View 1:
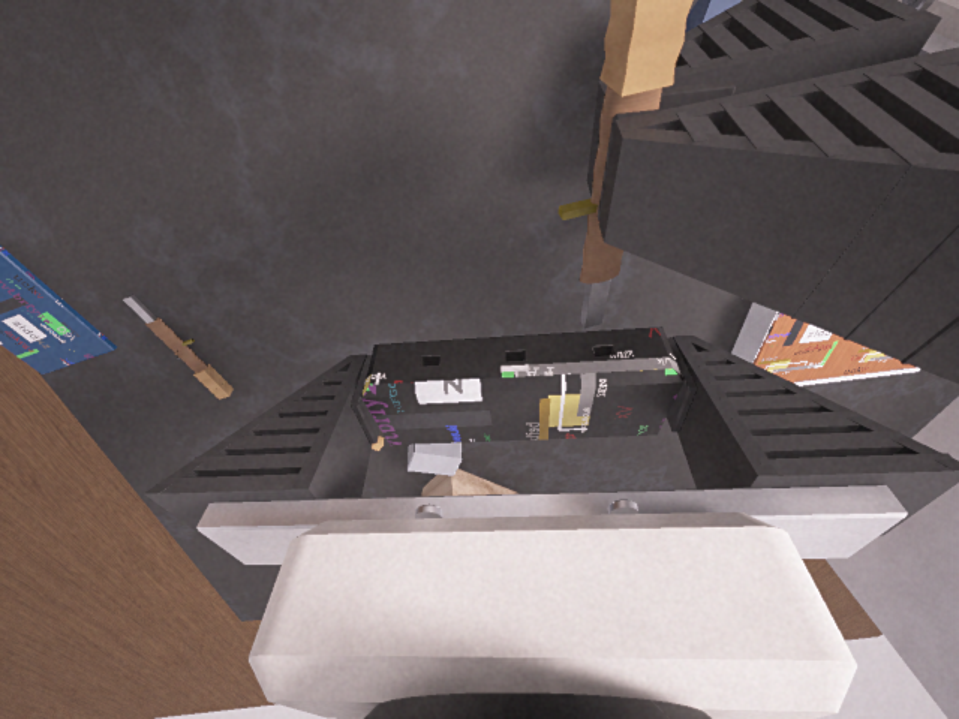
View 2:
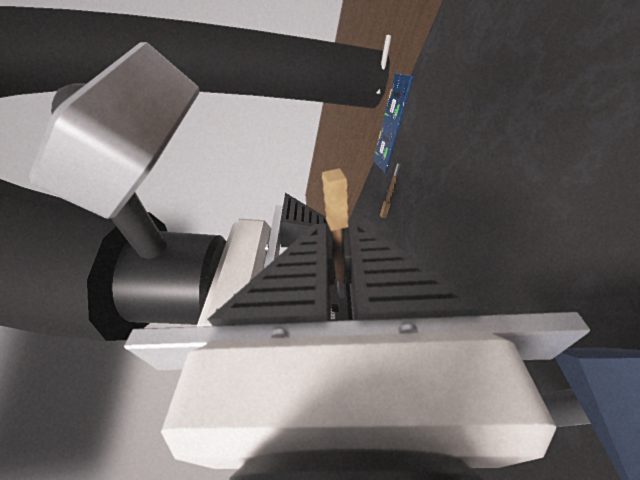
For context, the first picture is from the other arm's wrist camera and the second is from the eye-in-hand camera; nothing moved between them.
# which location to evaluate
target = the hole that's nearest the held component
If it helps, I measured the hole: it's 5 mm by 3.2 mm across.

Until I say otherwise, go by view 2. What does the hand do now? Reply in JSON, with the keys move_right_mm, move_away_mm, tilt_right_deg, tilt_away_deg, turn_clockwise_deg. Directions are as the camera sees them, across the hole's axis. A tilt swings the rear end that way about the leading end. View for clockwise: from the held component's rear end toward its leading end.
{"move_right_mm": -3.0, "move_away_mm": -3.6, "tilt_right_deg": 3, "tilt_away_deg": 0, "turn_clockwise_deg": 15}
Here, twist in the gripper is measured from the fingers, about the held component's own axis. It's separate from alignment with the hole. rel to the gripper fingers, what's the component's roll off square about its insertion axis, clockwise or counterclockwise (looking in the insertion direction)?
counterclockwise
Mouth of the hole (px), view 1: (604, 350)
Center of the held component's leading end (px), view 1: (590, 322)
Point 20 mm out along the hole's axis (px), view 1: (617, 289)
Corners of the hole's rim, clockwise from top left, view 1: (592, 346), (613, 345), (615, 354), (594, 356)
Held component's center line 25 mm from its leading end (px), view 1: (606, 236)
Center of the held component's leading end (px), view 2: (341, 294)
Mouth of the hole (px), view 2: (335, 307)
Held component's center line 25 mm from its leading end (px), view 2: (339, 264)
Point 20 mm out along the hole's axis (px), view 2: (335, 285)
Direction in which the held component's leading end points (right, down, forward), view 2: [0.09, 0.70, 0.71]
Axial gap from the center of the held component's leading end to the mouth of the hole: 7.0 mm
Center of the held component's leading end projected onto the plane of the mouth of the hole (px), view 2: (341, 301)
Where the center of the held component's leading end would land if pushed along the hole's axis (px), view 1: (587, 341)
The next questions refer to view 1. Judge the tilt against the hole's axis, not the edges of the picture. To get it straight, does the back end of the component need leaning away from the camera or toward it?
Away from the camera
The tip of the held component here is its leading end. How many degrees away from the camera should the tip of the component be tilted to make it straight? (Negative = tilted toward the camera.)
-2°
